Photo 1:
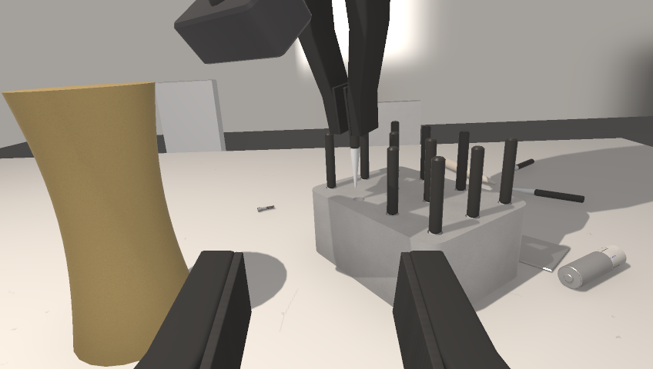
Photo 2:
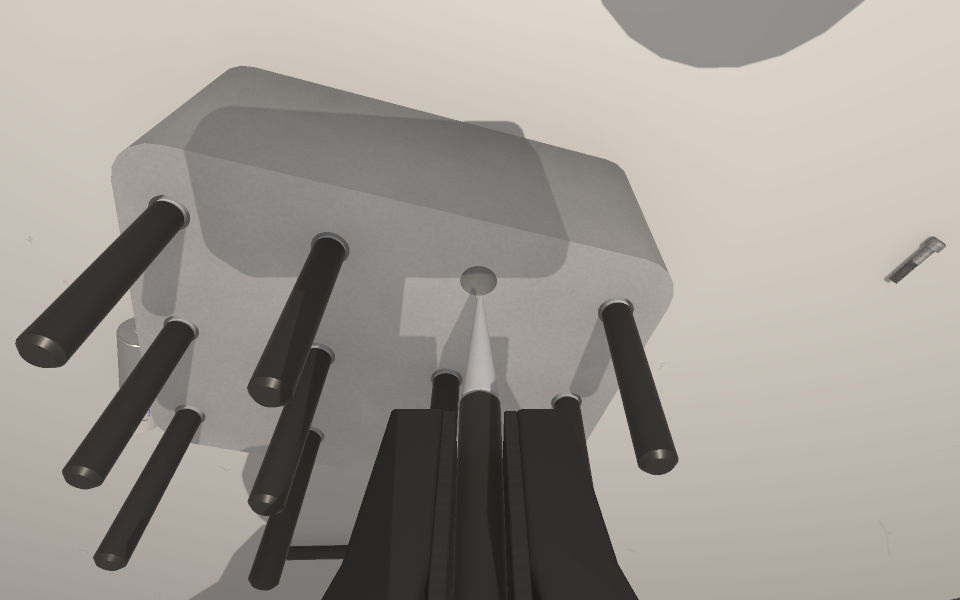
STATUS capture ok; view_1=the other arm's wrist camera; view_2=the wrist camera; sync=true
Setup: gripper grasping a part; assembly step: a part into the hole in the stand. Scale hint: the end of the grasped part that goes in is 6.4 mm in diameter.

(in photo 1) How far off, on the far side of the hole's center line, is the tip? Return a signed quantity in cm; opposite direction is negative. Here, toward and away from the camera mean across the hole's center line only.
-0.18
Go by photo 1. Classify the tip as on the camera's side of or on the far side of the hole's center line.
Camera's side
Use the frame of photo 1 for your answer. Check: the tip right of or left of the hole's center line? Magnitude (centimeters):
0.19 cm left
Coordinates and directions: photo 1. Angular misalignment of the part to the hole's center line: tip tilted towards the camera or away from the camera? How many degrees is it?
1.9° towards
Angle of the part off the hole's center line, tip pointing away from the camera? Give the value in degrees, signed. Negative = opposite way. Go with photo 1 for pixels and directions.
-1.9
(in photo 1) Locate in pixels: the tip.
(355, 186)
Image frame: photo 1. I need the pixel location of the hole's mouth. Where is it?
(358, 199)
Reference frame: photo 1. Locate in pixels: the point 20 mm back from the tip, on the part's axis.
(355, 157)
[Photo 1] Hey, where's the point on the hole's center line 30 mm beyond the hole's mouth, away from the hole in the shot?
(357, 156)
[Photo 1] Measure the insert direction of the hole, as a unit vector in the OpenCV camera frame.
[0.05, 0.95, 0.30]
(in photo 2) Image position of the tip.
(480, 298)
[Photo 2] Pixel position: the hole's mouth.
(478, 281)
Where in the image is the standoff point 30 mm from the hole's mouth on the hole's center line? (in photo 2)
(475, 382)
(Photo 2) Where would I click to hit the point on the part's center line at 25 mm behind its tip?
(480, 393)
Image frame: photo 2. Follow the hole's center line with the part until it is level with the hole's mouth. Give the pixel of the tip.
(480, 271)
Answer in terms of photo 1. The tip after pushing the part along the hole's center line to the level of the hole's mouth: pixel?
(355, 200)
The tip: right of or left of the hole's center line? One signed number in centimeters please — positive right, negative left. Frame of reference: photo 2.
0.04
